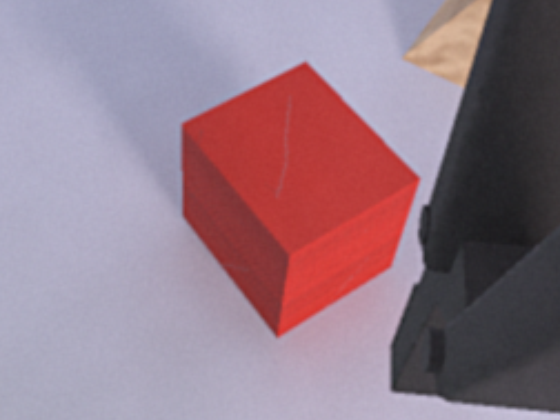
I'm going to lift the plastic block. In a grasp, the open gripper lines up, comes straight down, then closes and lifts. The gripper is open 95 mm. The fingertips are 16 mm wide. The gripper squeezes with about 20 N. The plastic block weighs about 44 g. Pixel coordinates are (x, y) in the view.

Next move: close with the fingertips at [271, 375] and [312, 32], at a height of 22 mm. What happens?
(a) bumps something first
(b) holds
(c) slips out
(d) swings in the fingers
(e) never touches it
b
